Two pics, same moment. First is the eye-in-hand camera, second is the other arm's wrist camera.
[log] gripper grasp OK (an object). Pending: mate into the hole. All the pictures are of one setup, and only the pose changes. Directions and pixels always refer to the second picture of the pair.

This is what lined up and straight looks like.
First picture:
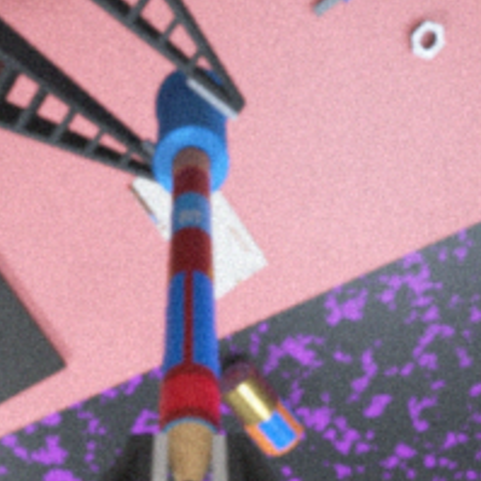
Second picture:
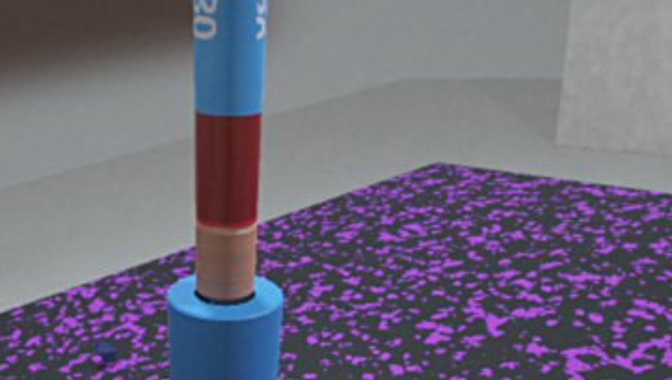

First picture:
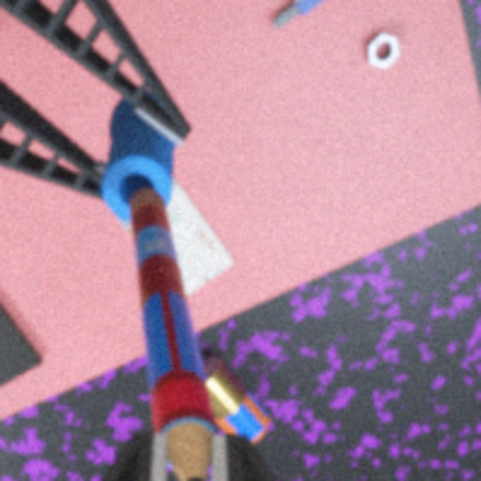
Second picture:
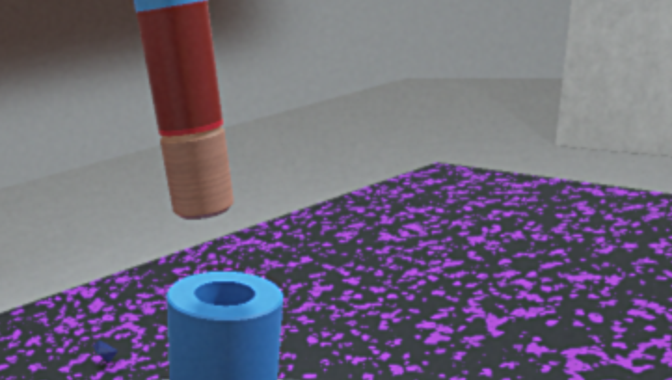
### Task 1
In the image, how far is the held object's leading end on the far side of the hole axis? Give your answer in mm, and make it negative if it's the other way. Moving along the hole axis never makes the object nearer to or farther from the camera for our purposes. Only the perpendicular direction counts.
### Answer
1.8
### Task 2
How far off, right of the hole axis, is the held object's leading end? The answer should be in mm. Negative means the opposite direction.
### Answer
-3.8
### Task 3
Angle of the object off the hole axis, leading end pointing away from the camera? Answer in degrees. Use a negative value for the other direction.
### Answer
-1
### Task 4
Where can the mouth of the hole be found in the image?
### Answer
(224, 292)

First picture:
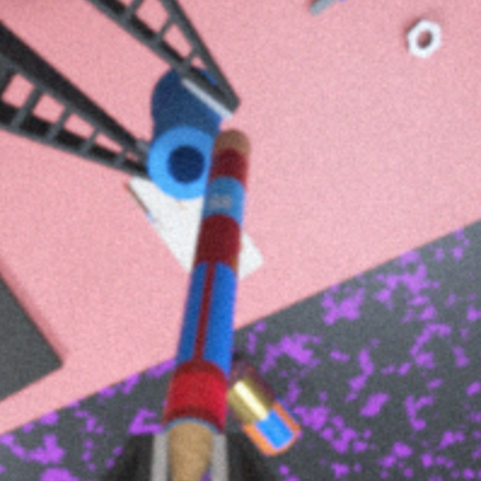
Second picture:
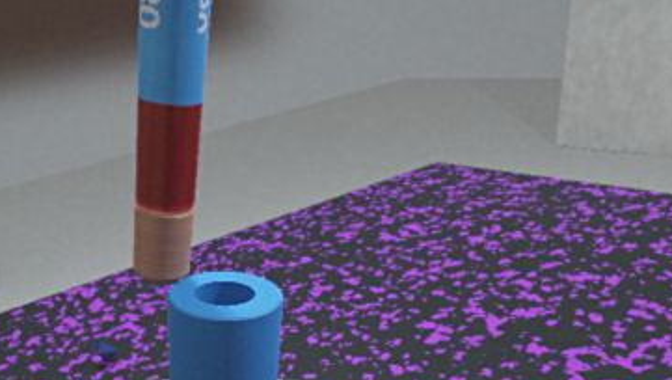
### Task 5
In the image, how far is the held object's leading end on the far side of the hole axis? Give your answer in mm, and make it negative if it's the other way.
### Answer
7.2
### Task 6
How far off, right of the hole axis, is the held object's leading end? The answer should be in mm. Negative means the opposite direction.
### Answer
-11.8
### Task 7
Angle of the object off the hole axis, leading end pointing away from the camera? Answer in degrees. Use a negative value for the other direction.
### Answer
3
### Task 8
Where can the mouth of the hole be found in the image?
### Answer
(224, 292)

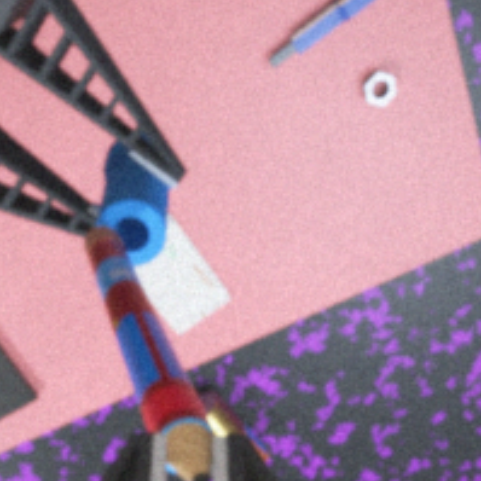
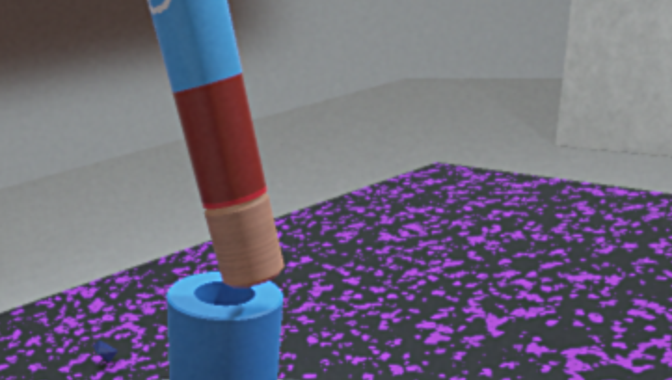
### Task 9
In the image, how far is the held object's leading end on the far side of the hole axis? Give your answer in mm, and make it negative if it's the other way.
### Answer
-6.5
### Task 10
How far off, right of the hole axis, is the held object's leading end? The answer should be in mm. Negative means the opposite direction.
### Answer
5.0
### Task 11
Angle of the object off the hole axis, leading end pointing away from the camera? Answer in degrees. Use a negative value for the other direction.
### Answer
-3
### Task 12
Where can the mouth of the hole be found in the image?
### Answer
(224, 292)
